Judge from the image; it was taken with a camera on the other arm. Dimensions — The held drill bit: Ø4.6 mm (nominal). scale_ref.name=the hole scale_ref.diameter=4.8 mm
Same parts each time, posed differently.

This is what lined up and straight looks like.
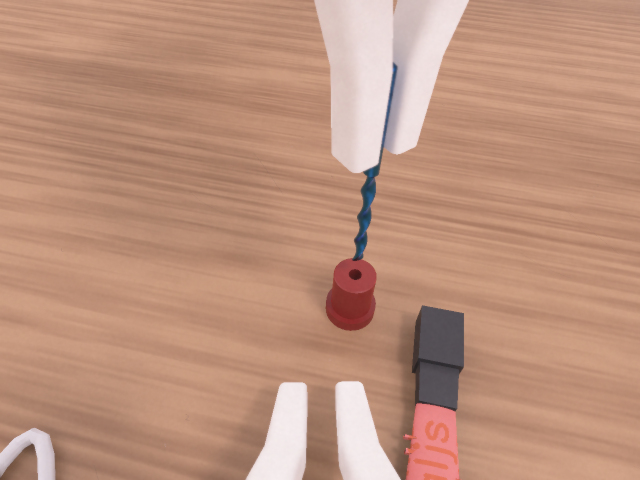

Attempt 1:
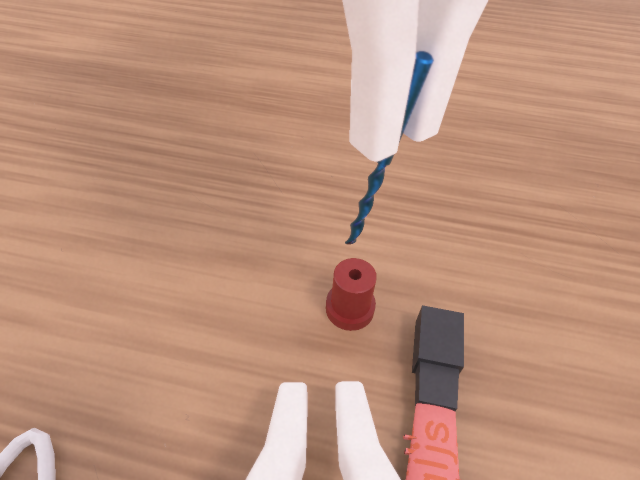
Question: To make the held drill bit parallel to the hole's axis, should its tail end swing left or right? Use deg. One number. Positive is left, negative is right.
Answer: 8.8

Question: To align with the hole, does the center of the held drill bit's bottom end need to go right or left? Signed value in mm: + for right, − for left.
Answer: 3

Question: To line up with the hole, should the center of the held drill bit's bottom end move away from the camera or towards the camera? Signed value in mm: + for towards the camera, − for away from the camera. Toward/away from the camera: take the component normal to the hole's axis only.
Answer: 4
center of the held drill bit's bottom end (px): [350, 241]
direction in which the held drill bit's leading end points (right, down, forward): [-0.17, 0.57, 0.80]

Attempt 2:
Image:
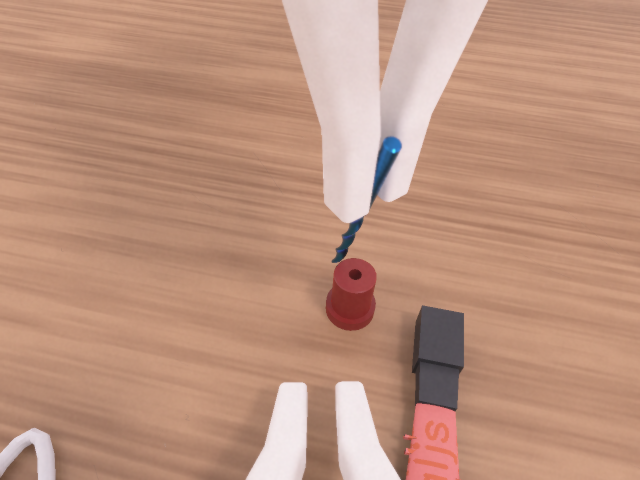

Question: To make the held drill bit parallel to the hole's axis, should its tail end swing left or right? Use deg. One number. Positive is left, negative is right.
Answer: 8.8

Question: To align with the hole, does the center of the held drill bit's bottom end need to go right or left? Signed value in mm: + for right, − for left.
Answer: 7

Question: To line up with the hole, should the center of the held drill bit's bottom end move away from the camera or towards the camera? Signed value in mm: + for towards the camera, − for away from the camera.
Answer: 5
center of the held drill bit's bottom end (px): [336, 260]
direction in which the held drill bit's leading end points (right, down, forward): [-0.15, 0.42, 0.90]

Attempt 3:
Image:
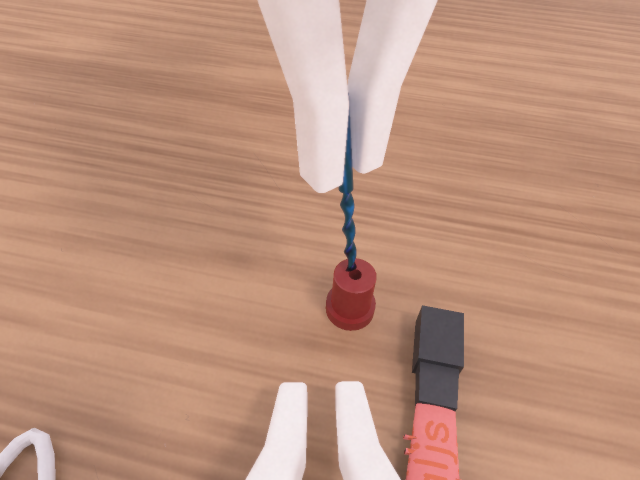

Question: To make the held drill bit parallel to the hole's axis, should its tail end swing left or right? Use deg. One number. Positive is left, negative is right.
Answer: -7.1

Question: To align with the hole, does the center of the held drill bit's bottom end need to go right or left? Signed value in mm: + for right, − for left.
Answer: 2

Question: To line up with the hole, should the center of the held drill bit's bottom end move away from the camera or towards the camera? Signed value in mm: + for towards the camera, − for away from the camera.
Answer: 2
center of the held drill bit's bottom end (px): [351, 268]
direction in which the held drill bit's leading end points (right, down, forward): [0.09, 0.66, 0.74]

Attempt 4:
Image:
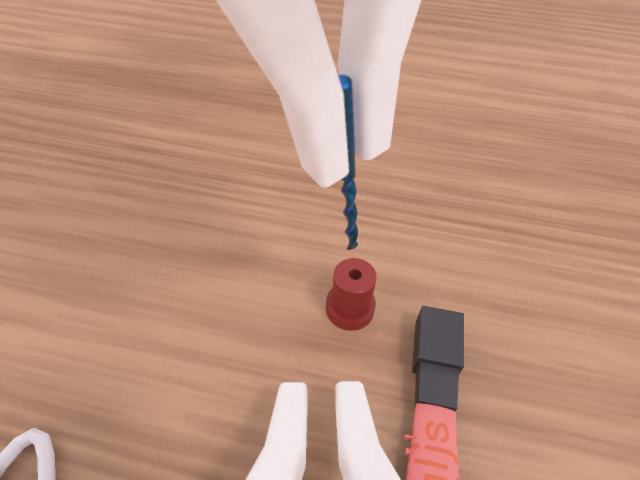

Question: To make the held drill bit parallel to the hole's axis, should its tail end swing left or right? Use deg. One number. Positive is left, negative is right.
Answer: -5.5

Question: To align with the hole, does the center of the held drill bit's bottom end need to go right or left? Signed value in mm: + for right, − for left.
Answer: 3

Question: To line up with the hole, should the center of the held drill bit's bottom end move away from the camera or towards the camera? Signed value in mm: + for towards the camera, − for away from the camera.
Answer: 3
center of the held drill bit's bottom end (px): [352, 246]
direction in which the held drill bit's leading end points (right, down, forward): [0.10, 0.51, 0.86]
